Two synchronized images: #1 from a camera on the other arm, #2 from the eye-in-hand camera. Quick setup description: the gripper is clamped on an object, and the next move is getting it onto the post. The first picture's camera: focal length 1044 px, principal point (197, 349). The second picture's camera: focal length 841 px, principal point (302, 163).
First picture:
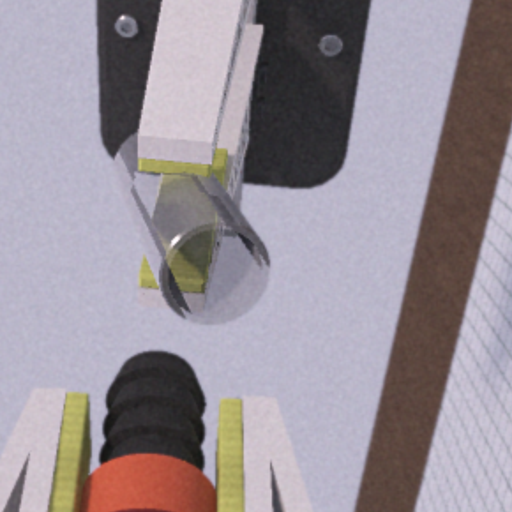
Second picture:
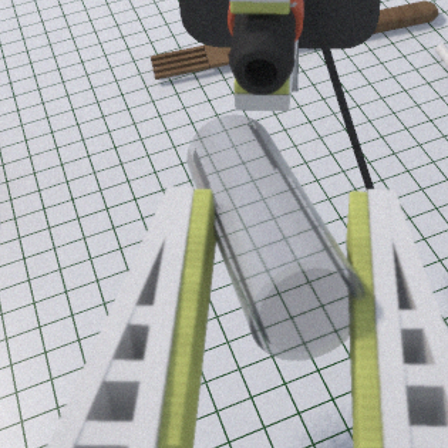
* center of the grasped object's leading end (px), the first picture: (215, 274)
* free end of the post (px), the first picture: (157, 378)
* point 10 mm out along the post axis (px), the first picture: (161, 319)
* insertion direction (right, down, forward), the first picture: [-0.02, 0.69, -0.72]
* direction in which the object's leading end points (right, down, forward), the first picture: [0.20, 0.44, -0.87]
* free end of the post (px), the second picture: (260, 73)
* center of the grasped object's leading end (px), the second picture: (230, 154)
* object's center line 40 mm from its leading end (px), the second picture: (301, 297)
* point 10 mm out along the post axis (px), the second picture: (257, 108)
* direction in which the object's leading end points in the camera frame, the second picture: [-0.28, -0.43, 0.86]
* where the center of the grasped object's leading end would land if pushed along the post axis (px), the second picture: (236, 104)
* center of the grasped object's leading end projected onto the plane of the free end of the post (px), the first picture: (215, 353)
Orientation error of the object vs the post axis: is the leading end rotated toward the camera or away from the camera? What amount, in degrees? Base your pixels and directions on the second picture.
away, 14°
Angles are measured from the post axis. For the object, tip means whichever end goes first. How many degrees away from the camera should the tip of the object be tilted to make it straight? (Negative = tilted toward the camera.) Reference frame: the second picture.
-14°
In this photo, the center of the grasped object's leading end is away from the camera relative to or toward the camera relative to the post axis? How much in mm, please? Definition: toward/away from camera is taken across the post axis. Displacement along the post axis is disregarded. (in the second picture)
away, 7 mm
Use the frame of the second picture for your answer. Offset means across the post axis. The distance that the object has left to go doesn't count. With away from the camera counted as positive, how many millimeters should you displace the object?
-7 mm
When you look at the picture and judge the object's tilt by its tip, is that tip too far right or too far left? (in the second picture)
The tip is too far left.
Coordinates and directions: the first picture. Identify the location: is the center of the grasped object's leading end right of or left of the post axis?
right
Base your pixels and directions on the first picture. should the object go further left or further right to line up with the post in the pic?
further left
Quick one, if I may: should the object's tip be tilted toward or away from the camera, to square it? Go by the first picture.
Away
